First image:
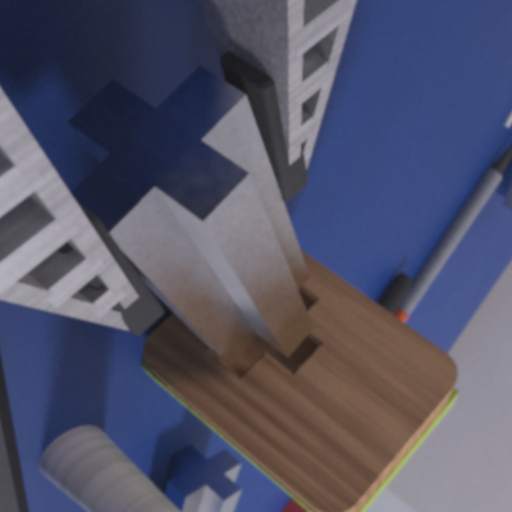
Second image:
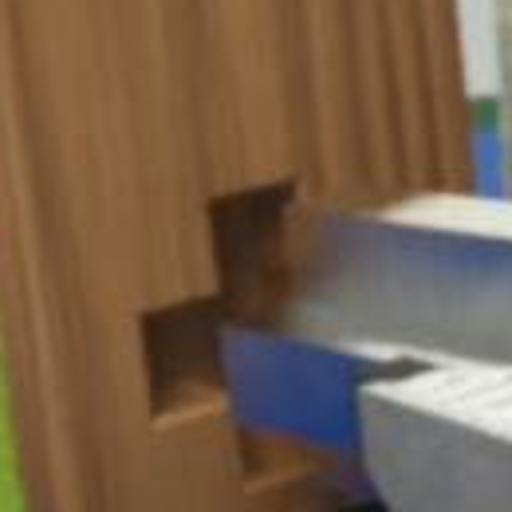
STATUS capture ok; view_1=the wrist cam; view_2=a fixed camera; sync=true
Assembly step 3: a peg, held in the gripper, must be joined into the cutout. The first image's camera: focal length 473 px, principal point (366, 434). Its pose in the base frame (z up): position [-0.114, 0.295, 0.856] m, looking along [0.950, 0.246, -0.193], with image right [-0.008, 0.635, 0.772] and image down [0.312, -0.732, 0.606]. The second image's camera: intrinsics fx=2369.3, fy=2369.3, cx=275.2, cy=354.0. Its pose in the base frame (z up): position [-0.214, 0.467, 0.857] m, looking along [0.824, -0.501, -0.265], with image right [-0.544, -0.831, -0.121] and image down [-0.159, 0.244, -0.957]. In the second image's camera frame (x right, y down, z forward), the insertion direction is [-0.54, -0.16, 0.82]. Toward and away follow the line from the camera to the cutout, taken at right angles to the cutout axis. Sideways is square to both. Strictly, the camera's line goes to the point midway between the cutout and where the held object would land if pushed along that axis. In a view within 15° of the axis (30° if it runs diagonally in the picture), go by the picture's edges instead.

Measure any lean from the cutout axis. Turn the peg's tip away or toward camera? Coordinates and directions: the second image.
away

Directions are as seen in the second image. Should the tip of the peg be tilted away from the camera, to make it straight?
Yes

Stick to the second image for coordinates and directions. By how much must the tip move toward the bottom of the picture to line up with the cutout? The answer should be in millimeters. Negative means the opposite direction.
+1.8
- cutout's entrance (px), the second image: (275, 335)
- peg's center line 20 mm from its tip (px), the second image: (464, 360)
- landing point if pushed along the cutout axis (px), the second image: (281, 320)
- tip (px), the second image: (335, 335)
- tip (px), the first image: (256, 309)
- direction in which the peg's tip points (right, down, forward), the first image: [0.08, 0.23, 0.97]
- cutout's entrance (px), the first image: (263, 325)
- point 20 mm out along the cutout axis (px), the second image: (377, 364)

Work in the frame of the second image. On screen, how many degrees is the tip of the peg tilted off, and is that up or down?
3°, down

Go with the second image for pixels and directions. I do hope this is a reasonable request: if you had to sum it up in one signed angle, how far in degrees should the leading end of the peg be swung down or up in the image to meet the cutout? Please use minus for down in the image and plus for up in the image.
+3°
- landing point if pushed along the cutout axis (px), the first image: (264, 330)
